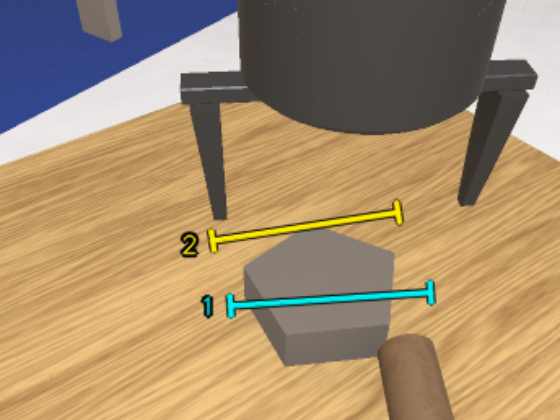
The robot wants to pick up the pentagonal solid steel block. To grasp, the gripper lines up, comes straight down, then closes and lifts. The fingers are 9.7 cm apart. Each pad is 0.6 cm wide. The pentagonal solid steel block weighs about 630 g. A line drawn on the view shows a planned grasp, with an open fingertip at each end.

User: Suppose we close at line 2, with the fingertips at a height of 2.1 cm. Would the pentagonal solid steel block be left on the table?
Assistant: Yes.
